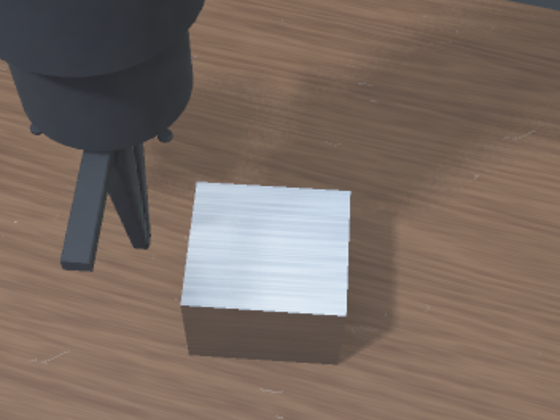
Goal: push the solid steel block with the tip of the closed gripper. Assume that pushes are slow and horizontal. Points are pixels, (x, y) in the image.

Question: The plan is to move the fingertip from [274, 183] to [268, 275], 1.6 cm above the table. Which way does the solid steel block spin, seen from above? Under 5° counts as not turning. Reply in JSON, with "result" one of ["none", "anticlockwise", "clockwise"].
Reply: {"result": "none"}
